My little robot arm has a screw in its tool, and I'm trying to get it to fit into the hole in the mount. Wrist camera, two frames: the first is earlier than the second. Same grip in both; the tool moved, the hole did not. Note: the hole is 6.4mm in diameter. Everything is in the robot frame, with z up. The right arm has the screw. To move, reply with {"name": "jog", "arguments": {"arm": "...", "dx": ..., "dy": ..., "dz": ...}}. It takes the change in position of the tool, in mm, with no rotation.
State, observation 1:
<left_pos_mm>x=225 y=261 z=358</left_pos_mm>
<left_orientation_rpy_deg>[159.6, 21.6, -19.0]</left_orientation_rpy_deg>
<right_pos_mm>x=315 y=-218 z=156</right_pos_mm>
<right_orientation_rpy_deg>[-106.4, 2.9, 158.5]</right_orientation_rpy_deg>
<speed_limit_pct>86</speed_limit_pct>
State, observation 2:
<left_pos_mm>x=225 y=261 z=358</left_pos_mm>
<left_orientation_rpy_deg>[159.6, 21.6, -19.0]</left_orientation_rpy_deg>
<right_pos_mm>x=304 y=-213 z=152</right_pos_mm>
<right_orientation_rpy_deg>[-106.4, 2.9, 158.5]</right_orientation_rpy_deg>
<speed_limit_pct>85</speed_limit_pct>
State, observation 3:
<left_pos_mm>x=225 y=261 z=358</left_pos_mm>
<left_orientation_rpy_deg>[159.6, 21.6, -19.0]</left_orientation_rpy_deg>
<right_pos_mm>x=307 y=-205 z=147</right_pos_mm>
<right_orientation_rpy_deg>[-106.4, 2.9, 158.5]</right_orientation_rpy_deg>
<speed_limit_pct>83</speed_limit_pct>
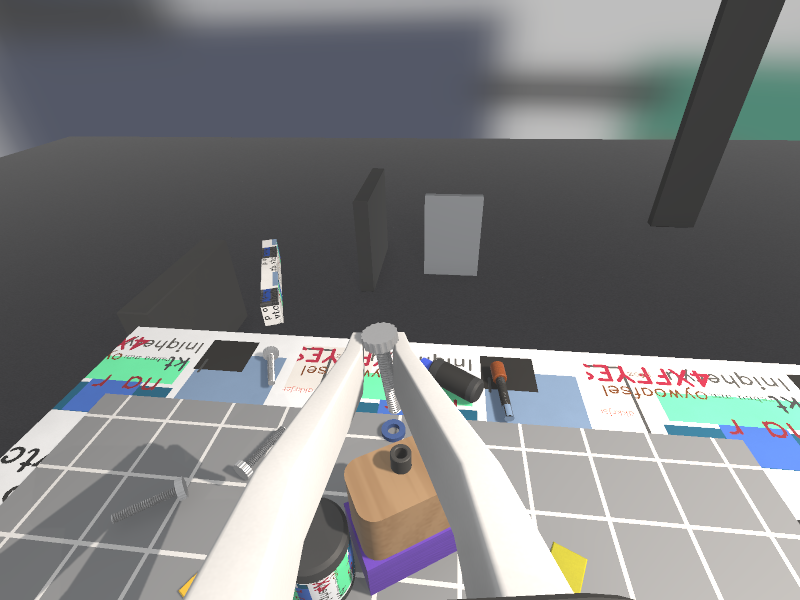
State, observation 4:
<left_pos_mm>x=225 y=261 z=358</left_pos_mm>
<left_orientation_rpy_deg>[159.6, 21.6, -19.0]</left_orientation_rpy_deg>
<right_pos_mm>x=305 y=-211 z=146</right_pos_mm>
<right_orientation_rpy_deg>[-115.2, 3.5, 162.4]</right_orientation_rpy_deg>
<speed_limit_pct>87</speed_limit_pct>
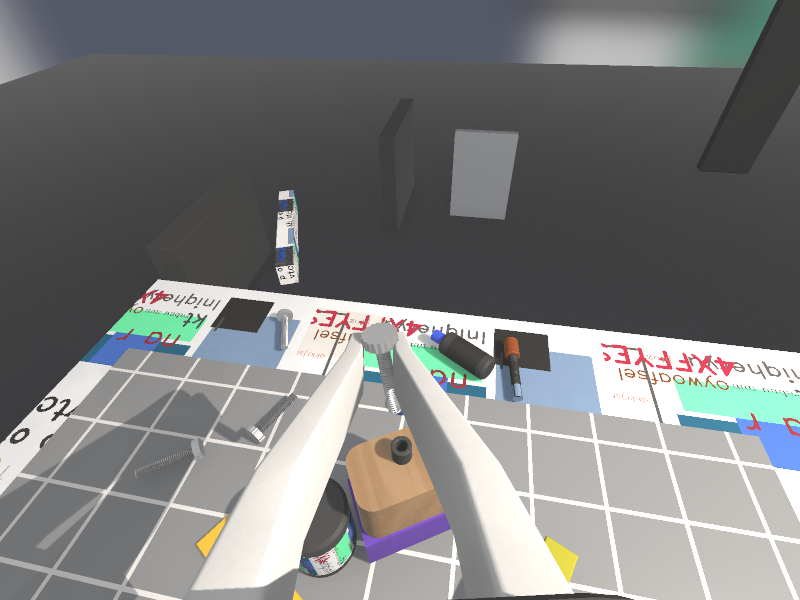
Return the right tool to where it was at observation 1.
{"name": "jog", "arguments": {"arm": "right", "dx": 10, "dy": -7, "dz": 10}}
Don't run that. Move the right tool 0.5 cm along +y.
{"name": "jog", "arguments": {"arm": "right", "dx": 0, "dy": 5, "dz": 0}}
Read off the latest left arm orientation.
[159.6, 21.6, -19.0]
